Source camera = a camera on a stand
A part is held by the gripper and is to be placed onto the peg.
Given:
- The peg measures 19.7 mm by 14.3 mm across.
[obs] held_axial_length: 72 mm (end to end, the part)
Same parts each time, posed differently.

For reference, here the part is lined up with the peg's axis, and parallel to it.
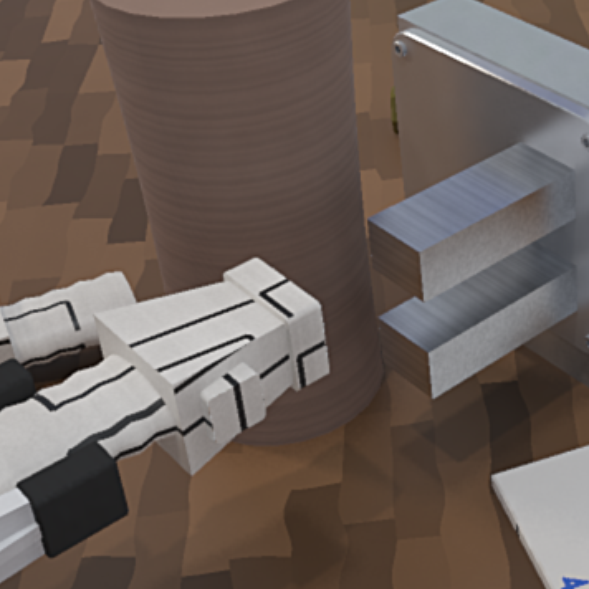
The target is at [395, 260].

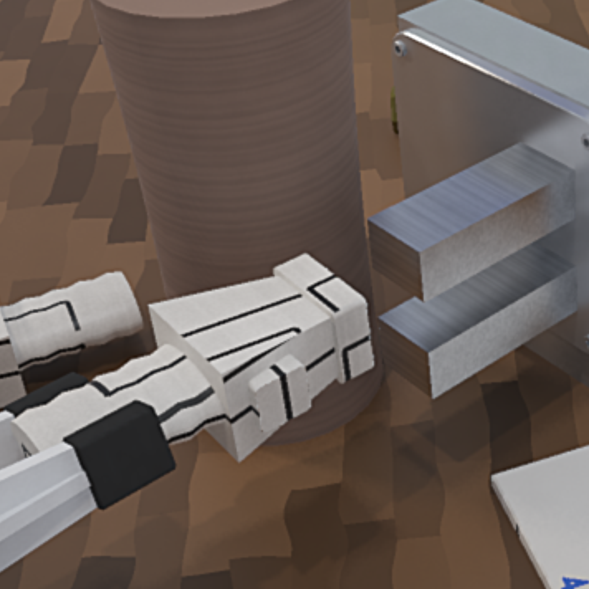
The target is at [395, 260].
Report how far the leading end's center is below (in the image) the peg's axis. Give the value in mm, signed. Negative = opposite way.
4

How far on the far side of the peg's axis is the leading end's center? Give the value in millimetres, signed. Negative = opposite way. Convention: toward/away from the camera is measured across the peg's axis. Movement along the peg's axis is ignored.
3

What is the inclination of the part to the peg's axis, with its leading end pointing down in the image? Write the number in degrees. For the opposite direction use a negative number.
2

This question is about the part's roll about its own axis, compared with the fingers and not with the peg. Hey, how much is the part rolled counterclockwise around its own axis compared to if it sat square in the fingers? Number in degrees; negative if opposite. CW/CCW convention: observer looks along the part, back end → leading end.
-20

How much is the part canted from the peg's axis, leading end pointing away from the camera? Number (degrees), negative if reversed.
-2

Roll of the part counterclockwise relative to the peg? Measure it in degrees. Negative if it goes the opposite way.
1

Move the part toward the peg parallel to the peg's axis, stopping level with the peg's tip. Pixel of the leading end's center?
[397, 278]

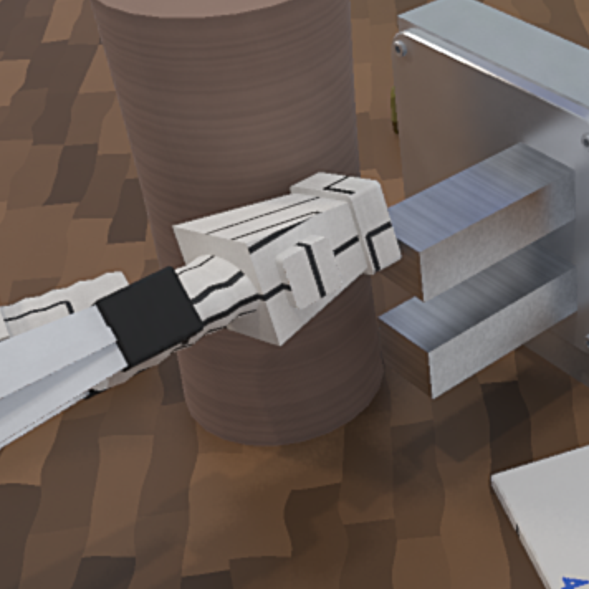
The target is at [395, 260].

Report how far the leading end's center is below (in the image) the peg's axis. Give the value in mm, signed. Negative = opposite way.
-13

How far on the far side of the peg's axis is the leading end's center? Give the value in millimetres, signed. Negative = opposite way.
1

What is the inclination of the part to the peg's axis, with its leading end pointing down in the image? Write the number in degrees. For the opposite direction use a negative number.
-1

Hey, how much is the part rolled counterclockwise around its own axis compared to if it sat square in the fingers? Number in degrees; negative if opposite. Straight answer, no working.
-25

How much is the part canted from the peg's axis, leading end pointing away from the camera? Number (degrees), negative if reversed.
2

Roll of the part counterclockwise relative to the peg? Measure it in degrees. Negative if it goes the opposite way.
17

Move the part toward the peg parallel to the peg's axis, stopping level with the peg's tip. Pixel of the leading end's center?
[367, 210]

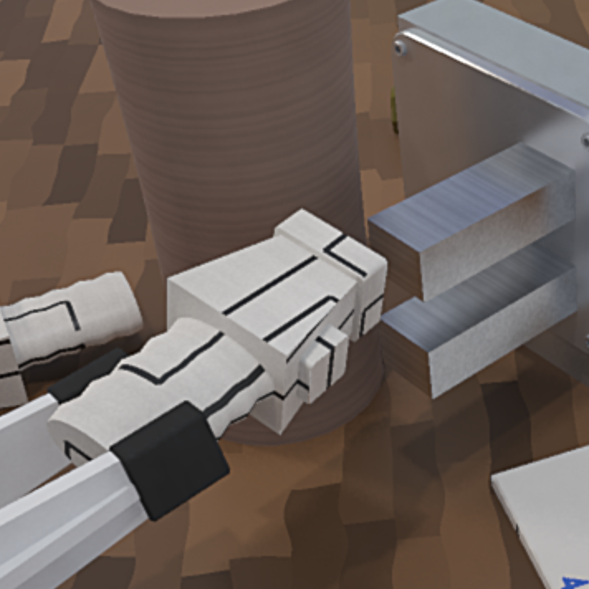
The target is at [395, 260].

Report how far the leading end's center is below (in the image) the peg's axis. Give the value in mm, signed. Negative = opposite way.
-5

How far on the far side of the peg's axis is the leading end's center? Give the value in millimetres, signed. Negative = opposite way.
-3

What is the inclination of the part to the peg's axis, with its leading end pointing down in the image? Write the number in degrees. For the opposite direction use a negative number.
-9

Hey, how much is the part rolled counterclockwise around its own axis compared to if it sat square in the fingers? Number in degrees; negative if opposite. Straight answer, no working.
-29

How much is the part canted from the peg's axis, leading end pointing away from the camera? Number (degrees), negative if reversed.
11

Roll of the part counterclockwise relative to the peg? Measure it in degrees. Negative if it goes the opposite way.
-14

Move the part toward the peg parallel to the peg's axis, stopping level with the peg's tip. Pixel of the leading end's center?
[392, 238]

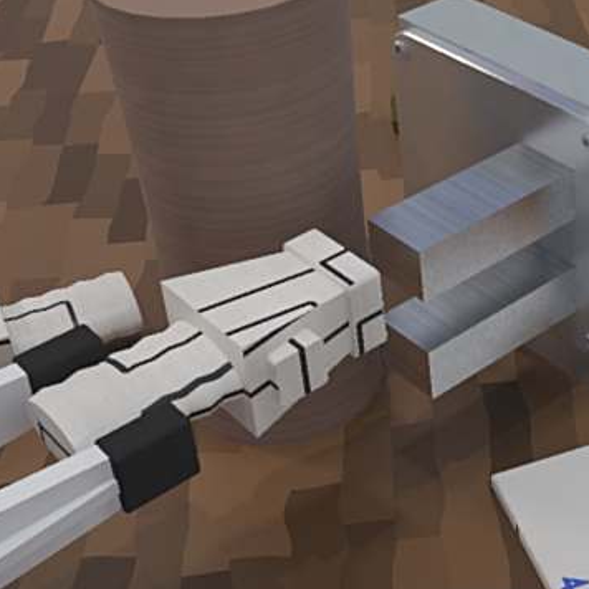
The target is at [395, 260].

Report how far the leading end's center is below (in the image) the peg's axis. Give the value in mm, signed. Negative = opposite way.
0

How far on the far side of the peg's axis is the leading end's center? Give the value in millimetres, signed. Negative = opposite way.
0

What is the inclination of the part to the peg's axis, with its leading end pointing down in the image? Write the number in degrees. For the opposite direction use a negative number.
0

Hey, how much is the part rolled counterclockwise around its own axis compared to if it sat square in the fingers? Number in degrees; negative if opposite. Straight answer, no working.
0

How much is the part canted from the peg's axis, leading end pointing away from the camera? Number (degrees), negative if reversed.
0

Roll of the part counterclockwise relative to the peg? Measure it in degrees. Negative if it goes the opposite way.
0

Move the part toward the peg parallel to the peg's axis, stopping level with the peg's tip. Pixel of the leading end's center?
[395, 260]

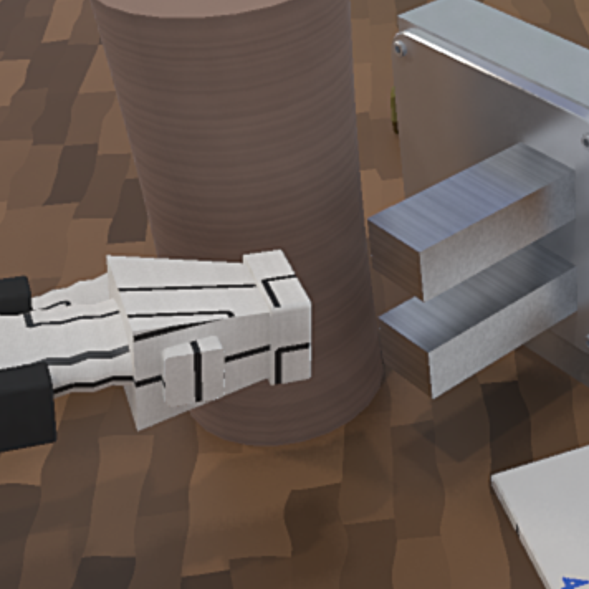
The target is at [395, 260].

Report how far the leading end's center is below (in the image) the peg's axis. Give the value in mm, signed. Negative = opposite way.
0

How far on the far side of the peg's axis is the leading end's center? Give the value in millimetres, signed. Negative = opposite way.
0

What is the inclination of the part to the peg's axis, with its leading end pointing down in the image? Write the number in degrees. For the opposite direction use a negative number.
18

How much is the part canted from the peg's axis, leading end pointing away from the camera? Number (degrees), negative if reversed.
-9

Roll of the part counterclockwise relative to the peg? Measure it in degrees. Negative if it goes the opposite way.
2

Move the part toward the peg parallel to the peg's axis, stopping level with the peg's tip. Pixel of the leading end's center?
[395, 260]

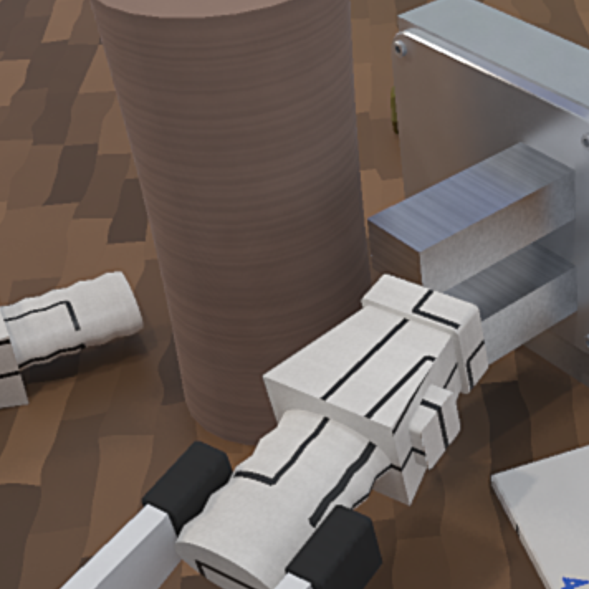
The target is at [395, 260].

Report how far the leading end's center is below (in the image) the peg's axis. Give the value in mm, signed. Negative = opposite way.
17

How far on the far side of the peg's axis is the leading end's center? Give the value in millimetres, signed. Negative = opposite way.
-16

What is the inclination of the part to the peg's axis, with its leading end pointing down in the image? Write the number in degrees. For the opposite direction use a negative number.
-17

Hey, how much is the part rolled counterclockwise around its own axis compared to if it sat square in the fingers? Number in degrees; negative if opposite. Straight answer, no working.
1

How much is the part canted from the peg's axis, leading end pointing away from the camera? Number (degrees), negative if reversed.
7

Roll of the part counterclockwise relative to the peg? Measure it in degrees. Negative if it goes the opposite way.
-2

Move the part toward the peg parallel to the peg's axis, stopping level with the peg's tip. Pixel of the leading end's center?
[459, 307]

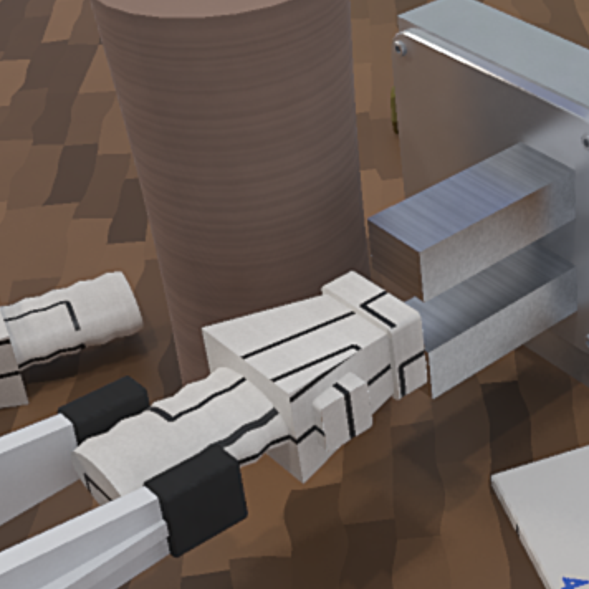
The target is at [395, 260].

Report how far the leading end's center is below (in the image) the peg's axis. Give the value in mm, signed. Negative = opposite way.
13

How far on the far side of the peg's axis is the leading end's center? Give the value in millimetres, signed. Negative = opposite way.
-2

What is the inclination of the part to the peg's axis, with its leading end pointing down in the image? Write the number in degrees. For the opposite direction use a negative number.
0

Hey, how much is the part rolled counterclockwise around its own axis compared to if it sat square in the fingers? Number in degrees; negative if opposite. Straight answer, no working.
-4

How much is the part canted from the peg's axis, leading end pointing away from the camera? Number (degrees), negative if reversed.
1

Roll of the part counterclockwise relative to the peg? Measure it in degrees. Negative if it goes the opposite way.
1

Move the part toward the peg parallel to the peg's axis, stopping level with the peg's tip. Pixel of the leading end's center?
[425, 305]
